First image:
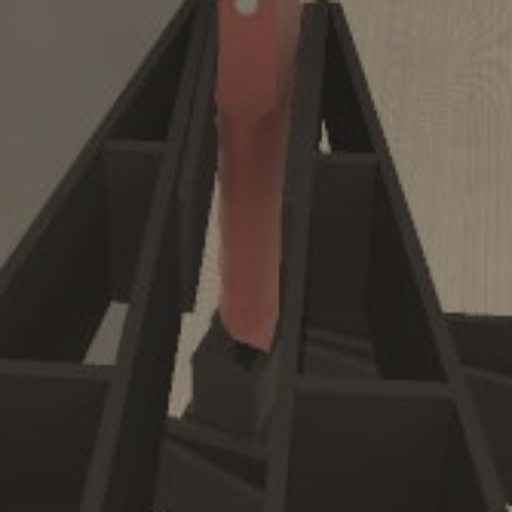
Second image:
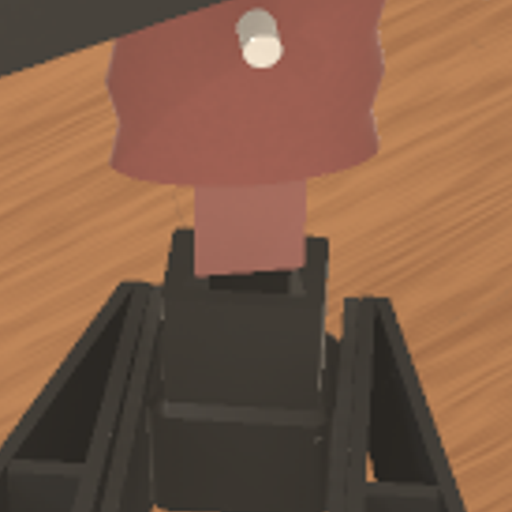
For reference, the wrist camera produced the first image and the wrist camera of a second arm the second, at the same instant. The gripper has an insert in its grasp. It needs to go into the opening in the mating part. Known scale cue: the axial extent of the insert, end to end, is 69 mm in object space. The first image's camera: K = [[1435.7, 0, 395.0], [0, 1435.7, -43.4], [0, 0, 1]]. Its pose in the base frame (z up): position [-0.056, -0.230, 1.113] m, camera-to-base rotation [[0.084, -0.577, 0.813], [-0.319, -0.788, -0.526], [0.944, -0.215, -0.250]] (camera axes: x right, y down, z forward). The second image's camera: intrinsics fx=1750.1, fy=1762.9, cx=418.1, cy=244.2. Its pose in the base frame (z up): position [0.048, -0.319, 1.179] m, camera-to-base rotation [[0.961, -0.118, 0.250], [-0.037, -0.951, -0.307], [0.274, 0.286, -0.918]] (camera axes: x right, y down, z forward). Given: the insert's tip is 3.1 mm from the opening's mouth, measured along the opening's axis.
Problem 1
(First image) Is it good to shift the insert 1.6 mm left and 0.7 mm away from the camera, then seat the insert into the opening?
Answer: Not yet. Turn the insert 13° clockwise, as seen from its rear end. Then make that move, and slide it straight in.
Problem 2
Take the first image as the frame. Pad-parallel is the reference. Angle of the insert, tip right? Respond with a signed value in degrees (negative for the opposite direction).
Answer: 0
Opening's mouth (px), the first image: (245, 334)
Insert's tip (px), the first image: (256, 323)
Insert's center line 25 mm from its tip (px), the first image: (258, 191)
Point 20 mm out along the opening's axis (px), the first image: (245, 231)
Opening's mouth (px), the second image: (247, 267)
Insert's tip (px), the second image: (245, 253)
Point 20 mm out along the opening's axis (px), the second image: (249, 77)
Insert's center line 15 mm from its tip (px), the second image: (247, 109)
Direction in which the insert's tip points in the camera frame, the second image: [-0.07, 0.77, 0.63]
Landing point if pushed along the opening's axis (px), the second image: (245, 280)
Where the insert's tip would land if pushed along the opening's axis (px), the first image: (256, 338)
